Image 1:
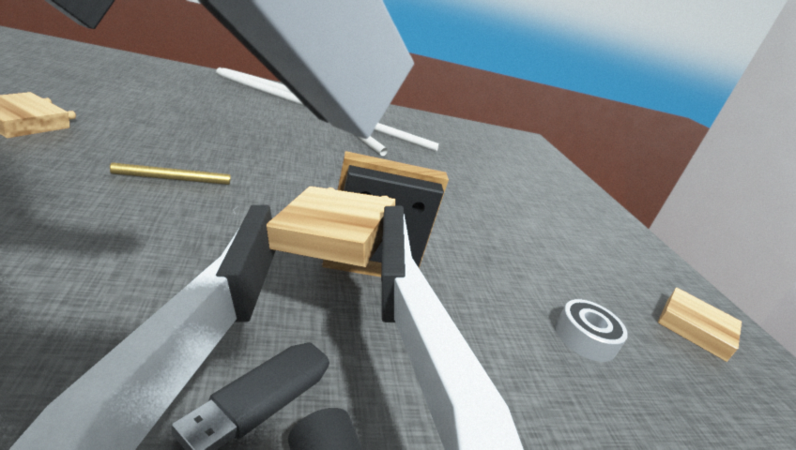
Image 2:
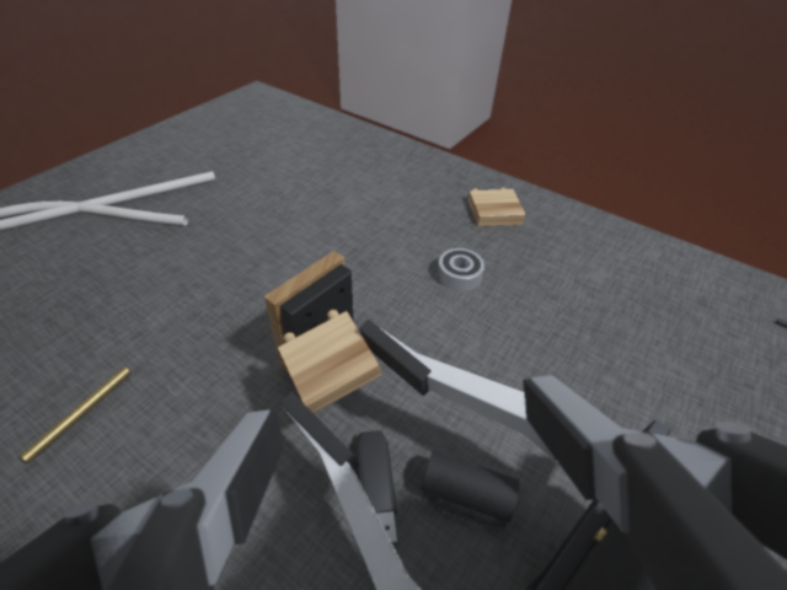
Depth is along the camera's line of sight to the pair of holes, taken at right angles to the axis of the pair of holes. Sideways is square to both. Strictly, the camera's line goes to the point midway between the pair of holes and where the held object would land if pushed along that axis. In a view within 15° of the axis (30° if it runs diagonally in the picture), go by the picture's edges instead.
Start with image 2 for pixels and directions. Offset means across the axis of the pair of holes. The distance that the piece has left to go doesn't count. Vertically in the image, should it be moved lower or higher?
Higher
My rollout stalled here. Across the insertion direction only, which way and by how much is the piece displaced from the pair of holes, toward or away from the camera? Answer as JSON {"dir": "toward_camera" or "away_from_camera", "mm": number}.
{"dir": "toward_camera", "mm": 9.3}
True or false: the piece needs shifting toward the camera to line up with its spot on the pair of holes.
False
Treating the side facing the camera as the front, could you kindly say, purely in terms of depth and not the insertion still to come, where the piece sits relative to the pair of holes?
In front of it
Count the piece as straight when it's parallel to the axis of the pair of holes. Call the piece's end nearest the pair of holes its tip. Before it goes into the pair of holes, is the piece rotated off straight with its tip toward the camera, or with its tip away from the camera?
It's rotated with its tip away from the camera.
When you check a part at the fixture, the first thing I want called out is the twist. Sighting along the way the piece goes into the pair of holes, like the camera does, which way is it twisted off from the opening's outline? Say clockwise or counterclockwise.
counterclockwise
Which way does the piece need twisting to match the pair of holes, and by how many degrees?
Clockwise, 13°
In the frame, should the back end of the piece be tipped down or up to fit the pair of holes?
up
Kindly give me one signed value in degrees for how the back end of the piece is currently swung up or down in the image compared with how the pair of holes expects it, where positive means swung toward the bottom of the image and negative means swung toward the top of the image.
+19°
